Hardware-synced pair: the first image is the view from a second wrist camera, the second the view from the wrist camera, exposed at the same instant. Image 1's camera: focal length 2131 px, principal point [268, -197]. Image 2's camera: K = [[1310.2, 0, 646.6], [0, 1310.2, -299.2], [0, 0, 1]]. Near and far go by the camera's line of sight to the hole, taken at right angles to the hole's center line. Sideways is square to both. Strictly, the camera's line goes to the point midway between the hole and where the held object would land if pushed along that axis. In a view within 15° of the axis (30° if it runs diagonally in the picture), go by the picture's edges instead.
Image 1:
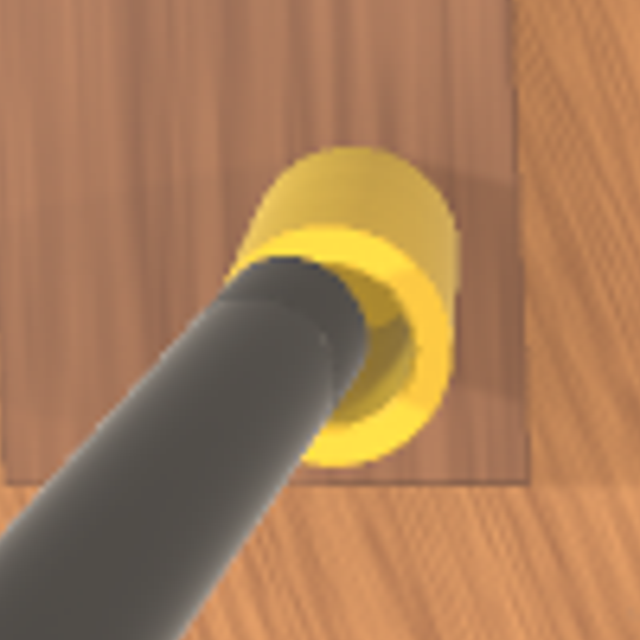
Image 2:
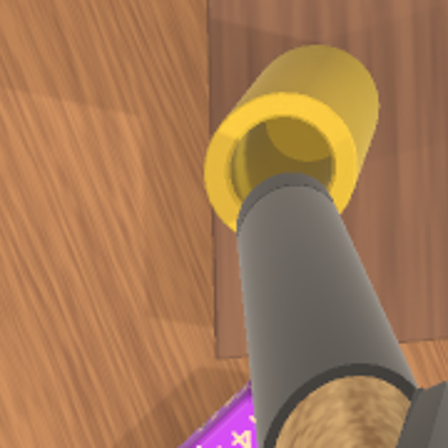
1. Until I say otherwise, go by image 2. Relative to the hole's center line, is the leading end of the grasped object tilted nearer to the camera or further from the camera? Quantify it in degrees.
Further, 11°

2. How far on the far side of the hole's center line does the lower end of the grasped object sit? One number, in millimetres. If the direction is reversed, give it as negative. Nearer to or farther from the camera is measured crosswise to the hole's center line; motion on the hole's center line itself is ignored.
4

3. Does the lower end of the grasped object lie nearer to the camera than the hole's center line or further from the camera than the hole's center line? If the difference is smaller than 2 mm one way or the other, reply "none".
Further

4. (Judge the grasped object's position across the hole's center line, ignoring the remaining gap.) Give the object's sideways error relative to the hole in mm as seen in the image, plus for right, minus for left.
+6 mm

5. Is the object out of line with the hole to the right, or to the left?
right

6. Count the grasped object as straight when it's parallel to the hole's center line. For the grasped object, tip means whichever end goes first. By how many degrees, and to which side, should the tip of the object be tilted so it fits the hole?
8° to the right

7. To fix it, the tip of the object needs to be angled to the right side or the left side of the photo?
It needs to be angled to the right side.

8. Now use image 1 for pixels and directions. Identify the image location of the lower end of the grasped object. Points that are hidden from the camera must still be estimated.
[294, 327]

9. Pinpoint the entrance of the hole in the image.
[329, 347]

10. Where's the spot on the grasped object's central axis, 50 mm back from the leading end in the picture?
[135, 530]

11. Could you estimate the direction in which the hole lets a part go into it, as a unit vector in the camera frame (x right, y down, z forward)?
[0.10, -0.05, 0.99]

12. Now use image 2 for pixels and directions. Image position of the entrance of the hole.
[280, 169]

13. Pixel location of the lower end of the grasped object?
[286, 221]

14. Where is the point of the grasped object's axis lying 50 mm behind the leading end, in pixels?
[305, 292]

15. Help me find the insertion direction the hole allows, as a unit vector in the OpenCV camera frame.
[-0.11, 0.06, 0.99]

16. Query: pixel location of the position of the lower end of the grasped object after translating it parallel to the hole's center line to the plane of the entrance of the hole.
[296, 200]

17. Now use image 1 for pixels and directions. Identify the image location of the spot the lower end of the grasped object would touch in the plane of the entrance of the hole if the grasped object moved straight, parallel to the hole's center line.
[304, 297]

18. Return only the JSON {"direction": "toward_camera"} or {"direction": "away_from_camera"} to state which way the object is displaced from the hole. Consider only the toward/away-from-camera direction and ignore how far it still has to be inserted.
{"direction": "toward_camera"}

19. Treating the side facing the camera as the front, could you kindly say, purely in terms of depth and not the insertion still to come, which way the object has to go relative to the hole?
Toward the back
